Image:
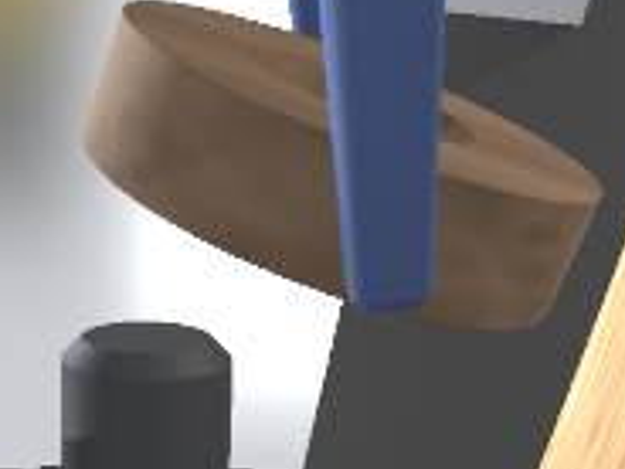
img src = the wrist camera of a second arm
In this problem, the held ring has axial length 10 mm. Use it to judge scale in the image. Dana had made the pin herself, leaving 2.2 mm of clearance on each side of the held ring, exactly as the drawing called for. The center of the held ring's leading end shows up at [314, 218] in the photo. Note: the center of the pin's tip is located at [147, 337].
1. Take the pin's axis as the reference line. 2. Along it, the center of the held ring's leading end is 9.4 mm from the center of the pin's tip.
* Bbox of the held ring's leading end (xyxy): [80, 119, 544, 333]
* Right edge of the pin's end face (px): [213, 339]
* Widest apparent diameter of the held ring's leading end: 495 px
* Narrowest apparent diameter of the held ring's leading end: 120 px
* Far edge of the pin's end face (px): [151, 321]
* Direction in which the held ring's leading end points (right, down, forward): [-0.33, 0.86, 0.39]
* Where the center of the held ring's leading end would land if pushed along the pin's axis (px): [308, 339]
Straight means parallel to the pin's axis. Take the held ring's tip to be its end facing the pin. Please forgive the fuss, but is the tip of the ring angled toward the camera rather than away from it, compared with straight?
No
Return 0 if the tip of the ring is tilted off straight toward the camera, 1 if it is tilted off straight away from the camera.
1
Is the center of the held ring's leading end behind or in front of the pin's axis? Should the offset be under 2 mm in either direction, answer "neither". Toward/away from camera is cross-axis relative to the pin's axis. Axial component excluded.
neither
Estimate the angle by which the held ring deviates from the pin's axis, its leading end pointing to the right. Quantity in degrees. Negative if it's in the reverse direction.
-18.3
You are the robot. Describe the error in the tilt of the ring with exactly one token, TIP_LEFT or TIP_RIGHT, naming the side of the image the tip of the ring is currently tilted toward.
TIP_LEFT
